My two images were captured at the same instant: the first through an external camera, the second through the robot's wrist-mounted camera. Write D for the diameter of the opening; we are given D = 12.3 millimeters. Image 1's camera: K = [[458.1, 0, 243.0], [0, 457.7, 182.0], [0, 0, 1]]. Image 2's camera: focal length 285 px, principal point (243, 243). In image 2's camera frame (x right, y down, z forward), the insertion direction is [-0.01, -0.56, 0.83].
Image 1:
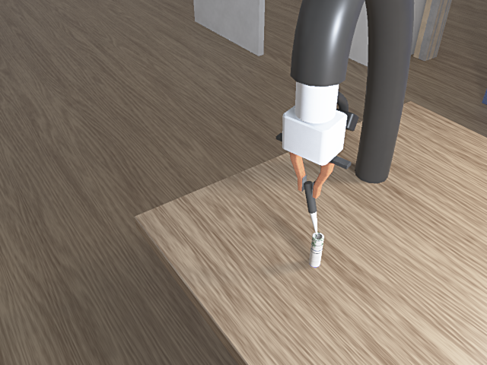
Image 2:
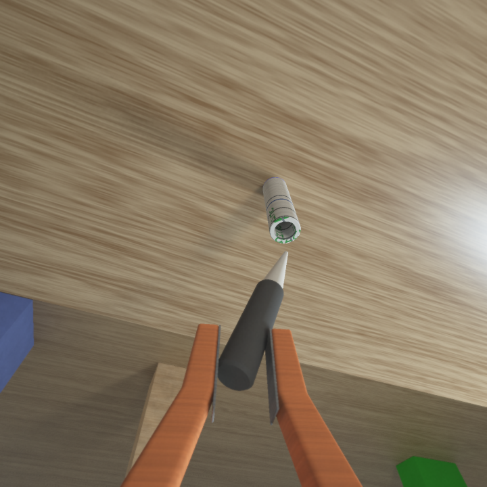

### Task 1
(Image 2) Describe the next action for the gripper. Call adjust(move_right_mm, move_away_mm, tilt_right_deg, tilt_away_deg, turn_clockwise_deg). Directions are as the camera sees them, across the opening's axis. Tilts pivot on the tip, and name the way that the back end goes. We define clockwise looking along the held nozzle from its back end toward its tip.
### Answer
adjust(2.2, -7.1, 16, 13, 0)
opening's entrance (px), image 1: (318, 236)
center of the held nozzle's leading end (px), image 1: (316, 234)
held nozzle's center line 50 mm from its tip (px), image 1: (311, 203)
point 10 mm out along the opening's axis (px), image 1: (318, 231)
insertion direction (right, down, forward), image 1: [0.00, 0.79, 0.62]
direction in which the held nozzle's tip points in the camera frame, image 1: [0.20, 0.91, 0.35]
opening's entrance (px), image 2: (285, 230)
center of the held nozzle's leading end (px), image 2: (286, 252)
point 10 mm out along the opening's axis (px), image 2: (287, 240)
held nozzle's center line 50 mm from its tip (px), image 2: (261, 309)
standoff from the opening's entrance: 10.6 mm
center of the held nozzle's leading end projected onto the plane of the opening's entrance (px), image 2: (283, 241)
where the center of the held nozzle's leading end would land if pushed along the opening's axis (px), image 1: (315, 239)
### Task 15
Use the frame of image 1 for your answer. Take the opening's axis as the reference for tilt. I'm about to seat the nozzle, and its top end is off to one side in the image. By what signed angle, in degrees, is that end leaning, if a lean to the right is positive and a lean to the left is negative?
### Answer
-15°
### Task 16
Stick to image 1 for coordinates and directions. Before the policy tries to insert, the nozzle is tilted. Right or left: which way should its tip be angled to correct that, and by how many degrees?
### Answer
Left, 15 degrees
